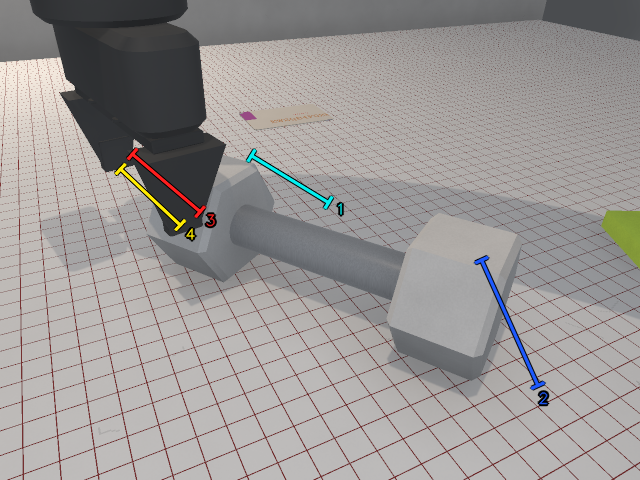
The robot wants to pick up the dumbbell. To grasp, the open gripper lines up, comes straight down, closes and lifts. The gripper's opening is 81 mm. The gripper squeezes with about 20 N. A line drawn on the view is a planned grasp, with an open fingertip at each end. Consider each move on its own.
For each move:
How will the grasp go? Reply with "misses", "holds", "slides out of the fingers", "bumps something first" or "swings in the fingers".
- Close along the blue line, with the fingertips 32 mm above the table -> bumps something first
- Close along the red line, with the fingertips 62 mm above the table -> misses
